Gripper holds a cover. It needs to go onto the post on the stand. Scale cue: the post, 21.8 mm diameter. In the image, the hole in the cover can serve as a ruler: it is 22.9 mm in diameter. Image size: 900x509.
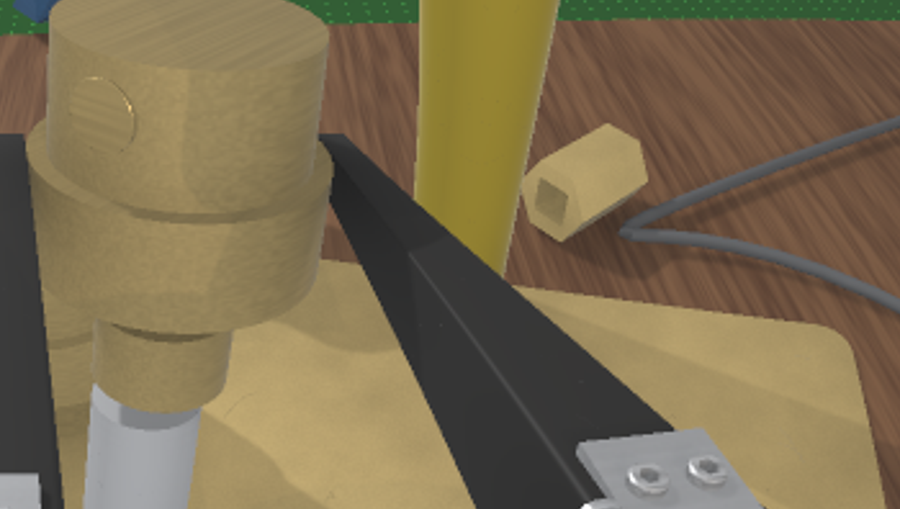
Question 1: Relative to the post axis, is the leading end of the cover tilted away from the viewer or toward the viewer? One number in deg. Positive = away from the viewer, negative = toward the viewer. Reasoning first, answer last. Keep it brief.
Leading end at (159, 372)
50 mm back along its center line: (181, 133)
If it were straight, that would be at (181, 133)
The difference has a component of 0.0 px away from the viewer
At about 2.36 px/mm, that's 0.0 / 2.36 = 0.0 mm
Its rear end leans asin(0.0 / 50) = 0° that way
=> 0
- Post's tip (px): (147, 395)
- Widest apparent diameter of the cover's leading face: 135 px
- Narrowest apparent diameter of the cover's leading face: 79 px
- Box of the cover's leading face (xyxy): [91, 334, 226, 414]
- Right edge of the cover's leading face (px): (226, 378)
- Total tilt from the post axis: 0°
